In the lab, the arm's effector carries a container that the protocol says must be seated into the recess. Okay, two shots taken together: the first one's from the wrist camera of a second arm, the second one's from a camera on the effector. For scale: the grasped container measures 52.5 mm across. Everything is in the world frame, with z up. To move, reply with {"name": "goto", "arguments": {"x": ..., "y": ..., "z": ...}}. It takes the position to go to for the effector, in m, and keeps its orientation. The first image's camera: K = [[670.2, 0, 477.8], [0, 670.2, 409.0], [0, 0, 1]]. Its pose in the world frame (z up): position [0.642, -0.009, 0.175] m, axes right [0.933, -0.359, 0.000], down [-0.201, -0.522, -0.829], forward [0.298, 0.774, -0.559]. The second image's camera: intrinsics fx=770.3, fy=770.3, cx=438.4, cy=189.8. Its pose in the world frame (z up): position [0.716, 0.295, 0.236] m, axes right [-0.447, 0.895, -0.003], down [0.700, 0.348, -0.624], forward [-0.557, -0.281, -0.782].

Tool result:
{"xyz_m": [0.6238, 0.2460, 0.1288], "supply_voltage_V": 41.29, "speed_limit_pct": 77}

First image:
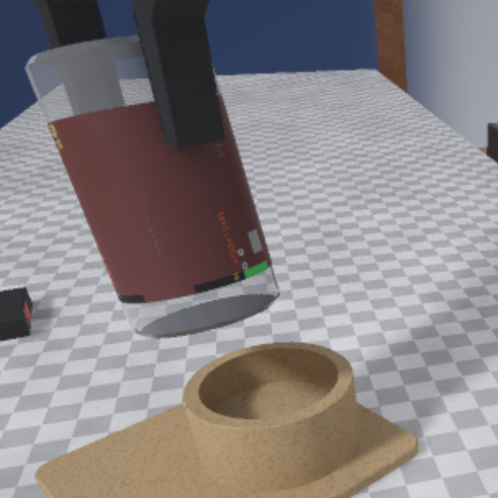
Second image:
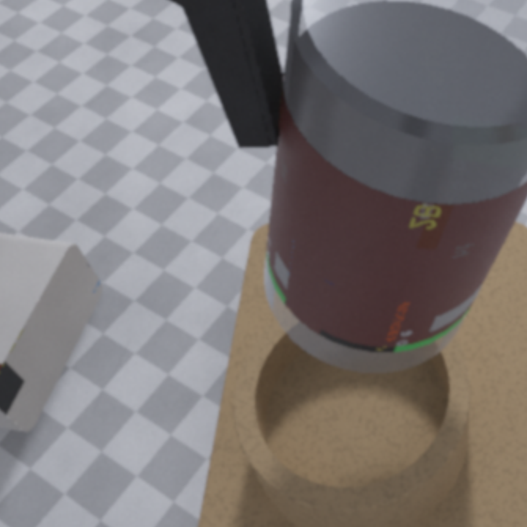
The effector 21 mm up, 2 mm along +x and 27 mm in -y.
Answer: {"name": "goto", "arguments": {"x": 0.6258, "y": 0.2190, "z": 0.1498}}
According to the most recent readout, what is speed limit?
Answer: 77%
